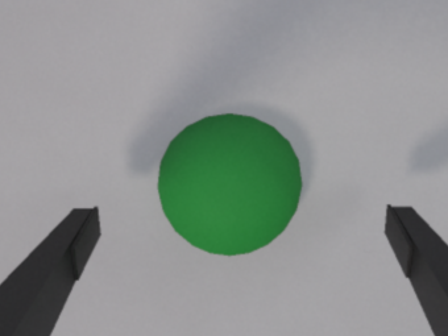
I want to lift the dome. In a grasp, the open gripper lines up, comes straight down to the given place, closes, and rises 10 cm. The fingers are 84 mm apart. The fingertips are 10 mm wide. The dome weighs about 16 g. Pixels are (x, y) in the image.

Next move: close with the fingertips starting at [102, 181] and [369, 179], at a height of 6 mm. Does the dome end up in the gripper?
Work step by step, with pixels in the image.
Way in: clear.
The fingers overlap it by 17 mm from their tips.
Width at the pads: 44 mm
Once gripped, the pads press on it about 15° from head-on.
Weight: about 16 g
Center of mass: [229, 193], 3 mm horizontally from the middle of where it's gripped
The pads can hold that.
Answer: Yes
